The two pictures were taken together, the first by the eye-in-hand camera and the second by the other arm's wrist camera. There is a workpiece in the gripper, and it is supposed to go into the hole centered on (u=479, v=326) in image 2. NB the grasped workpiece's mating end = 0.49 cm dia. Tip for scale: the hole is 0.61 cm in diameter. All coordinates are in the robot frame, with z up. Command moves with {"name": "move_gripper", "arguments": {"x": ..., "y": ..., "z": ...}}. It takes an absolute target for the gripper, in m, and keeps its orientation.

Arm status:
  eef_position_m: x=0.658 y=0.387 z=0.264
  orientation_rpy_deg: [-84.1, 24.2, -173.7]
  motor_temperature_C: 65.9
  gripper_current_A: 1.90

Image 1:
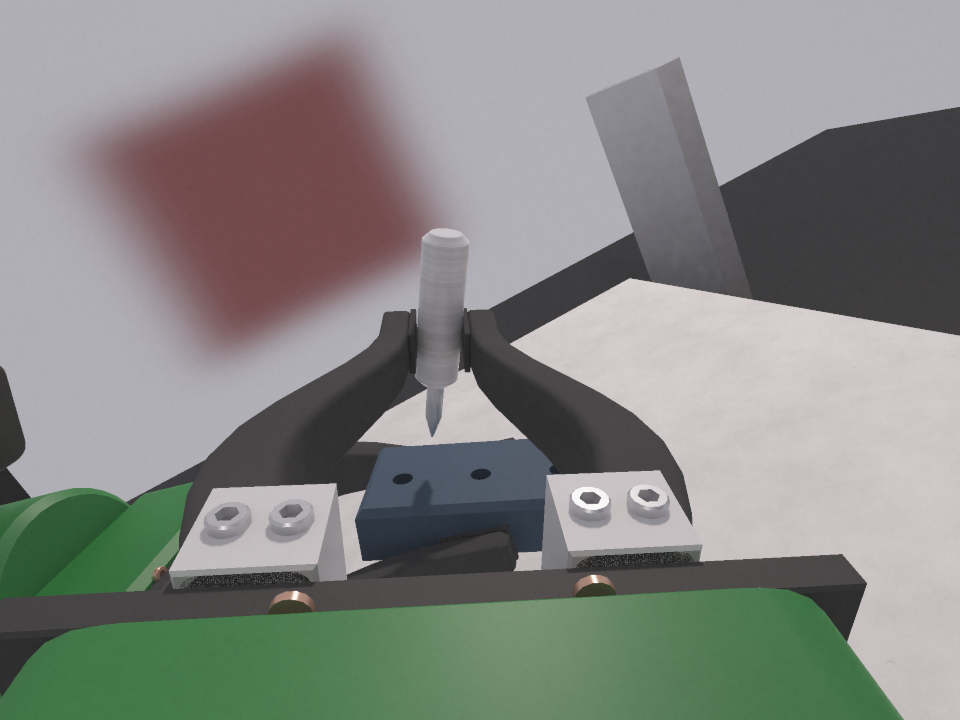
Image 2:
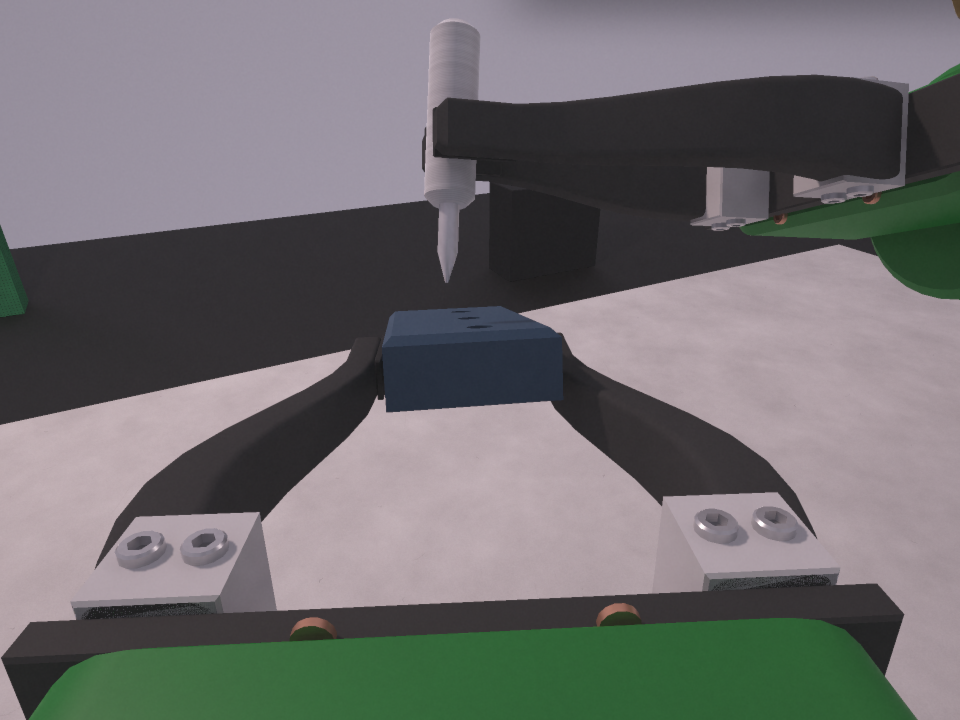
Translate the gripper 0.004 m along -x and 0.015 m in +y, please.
{"name": "move_gripper", "arguments": {"x": 0.654, "y": 0.402, "z": 0.264}}
